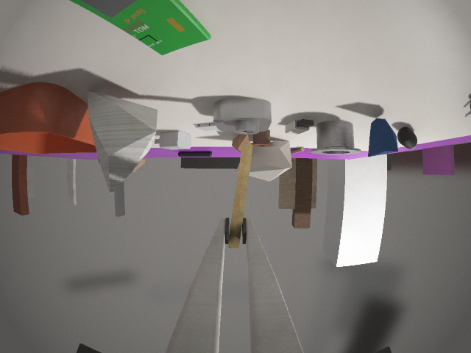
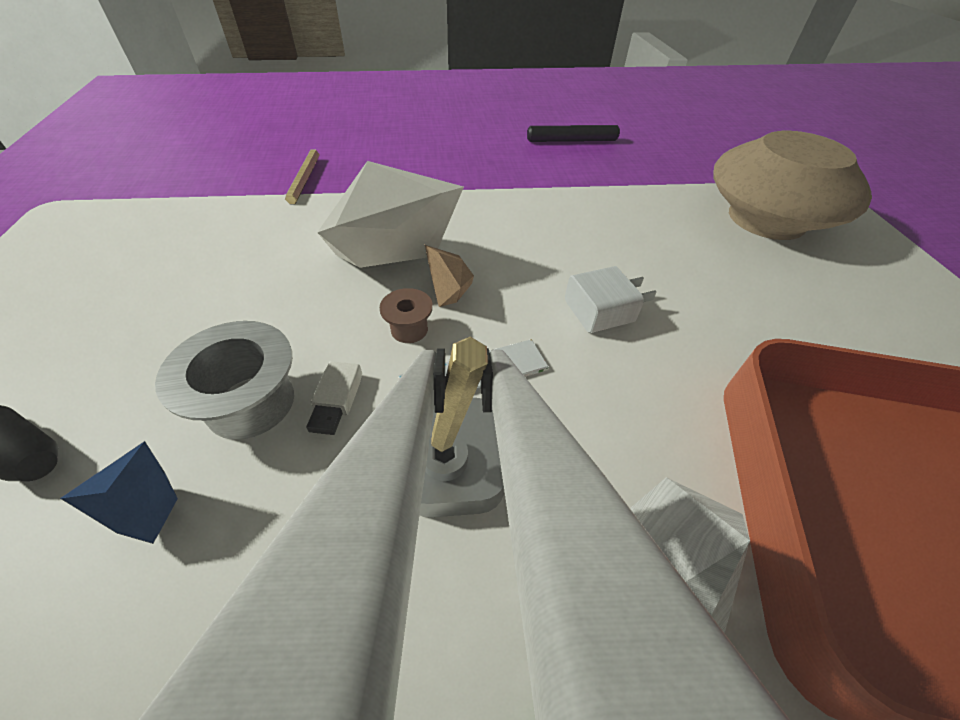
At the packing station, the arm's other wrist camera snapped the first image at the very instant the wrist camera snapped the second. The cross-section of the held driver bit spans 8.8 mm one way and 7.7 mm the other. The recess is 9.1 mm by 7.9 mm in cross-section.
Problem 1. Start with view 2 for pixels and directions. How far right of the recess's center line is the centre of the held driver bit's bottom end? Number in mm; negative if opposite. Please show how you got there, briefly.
Tip at (441, 440), recess at (444, 452)
Gap along the axis ≈ 9.5 mm
Pushed straight in, it lands at (442, 452)
Its miss has a component of 1.8 px left
Scale that way ≈ 2.58 px/mm
Offset = 1.8 / 2.58 = 0.7 mm
Answer: -0.7
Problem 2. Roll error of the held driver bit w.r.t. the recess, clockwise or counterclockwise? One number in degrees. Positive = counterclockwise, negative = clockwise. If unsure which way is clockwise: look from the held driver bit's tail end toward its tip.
-3
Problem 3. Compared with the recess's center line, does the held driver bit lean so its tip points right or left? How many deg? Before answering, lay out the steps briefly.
Tip at (441, 440)
50 mm back along its center line: (457, 391)
If it were straight, that would be at (434, 351)
The difference has a component of 19.4 px right
At about 3.61 px/mm, that's 19.4 / 3.61 = 5.4 mm
Its tail end leans asin(5.4 / 50) = 6° that way, so its tip points left
Answer: 6° left
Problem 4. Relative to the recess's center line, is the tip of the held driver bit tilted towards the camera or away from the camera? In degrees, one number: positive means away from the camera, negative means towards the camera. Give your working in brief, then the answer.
Tip at (441, 440)
50 mm back along its center line: (457, 391)
If it were straight, that would be at (434, 351)
The difference has a component of 37.1 px towards the camera
At about 2.8 px/mm, that's 37.1 / 2.8 = 13.3 mm
Its tail end leans asin(13.3 / 50) = 15° that way, so its tip points away from the camera
Answer: 15
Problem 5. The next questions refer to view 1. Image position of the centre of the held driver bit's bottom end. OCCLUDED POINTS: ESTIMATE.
(247, 144)
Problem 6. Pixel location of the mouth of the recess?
(246, 132)
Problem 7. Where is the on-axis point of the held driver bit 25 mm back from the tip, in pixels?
(243, 177)
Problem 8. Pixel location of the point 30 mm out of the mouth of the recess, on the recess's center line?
(246, 172)
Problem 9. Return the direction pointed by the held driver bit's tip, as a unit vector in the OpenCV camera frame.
[0.14, -0.96, 0.25]
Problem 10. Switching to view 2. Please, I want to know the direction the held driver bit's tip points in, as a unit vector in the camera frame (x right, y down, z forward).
[-0.16, 0.43, 0.89]
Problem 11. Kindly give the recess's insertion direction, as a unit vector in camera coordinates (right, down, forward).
[-0.03, 0.65, 0.76]
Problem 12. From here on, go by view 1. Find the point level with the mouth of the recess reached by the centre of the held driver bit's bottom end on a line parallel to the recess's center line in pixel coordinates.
(247, 132)
